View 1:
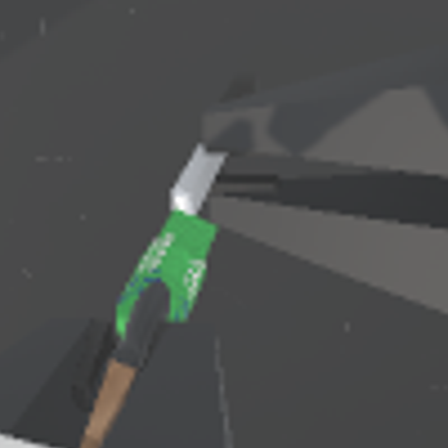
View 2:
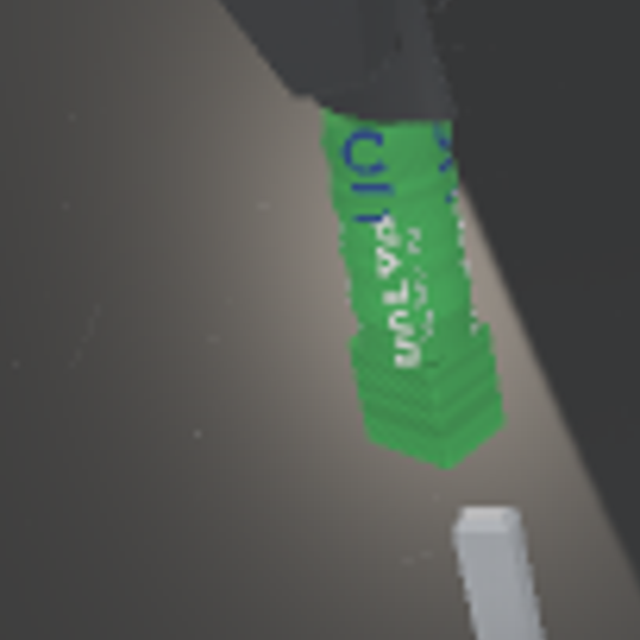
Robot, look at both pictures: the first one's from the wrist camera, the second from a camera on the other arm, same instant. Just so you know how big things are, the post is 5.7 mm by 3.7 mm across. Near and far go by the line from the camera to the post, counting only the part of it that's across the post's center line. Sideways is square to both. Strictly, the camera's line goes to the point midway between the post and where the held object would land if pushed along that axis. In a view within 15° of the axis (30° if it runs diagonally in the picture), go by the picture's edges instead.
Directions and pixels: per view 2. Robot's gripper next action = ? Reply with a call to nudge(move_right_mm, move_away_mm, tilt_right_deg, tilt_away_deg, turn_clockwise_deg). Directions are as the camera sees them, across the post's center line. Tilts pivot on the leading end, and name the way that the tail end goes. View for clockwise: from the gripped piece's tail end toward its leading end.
nudge(2.9, 2.2, 0, 0, -25)

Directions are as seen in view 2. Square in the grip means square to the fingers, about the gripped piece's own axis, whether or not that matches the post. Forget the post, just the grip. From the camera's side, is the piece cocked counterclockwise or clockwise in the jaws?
clockwise

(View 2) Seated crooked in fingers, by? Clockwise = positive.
+25°

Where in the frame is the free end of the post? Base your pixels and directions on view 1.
[181, 207]

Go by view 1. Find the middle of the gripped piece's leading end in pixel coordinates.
[186, 241]

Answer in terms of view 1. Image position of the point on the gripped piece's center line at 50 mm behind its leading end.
[115, 390]

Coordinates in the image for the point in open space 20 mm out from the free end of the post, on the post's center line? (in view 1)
[156, 252]

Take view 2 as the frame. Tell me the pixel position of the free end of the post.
[484, 512]

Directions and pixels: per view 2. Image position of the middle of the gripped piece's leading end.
[436, 433]

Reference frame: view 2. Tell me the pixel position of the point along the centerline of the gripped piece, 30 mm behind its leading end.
[383, 114]

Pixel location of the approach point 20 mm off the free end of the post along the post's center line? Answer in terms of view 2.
[449, 325]

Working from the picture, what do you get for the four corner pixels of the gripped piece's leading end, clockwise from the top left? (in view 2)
[366, 442], [425, 397], [508, 425], [449, 473]

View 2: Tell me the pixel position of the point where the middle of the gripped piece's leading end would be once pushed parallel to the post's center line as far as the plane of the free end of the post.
[457, 532]

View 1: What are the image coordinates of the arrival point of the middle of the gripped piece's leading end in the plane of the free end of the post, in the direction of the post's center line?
[198, 217]

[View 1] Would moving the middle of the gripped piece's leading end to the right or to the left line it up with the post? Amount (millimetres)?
Left, 4 mm

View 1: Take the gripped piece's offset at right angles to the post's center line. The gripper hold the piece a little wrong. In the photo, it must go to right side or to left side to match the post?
Left side
